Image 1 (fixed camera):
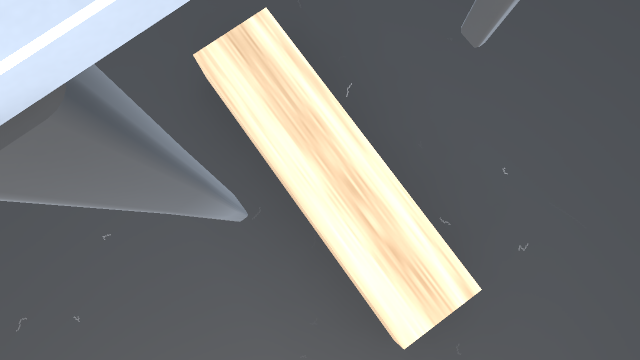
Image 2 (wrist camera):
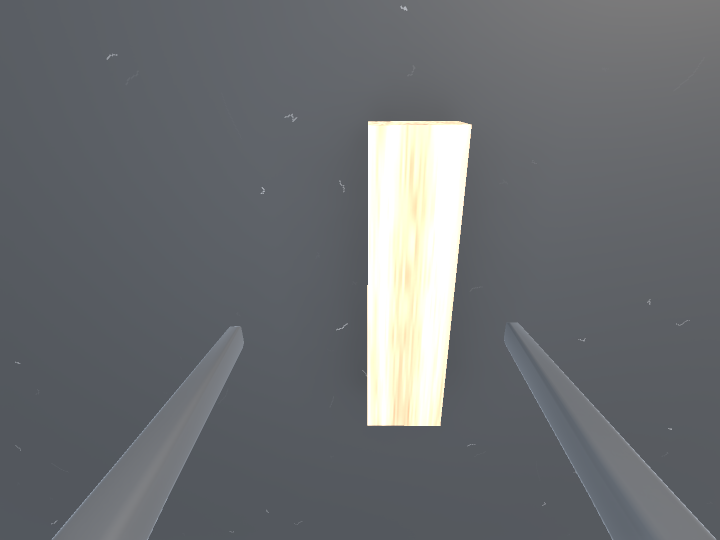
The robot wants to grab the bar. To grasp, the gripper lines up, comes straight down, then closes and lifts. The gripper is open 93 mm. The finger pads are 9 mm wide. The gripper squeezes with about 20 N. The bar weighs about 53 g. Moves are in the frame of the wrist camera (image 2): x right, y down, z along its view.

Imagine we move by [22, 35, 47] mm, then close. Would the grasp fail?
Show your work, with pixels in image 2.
Open fingertips: [318, 392] and [514, 390]
Their height above the table: 7 mm
Way in: clear.
The fingers overlap it by 15 mm from their tips.
Width at the pads: 32 mm
Once gripped, the pads press on it head-on.
Weight: about 53 g
Center of mass: [407, 289], 57 mm horizontally from the middle of where it's gripped
The pads can hold that.
Answer: No.

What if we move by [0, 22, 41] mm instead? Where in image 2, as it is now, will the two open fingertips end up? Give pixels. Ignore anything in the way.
[269, 366] and [471, 364]

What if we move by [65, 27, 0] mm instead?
[423, 409] and [689, 407]

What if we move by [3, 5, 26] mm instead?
[267, 335] and [488, 332]

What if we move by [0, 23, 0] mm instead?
[242, 399] and [504, 396]

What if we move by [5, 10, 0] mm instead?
[256, 362] and [518, 359]
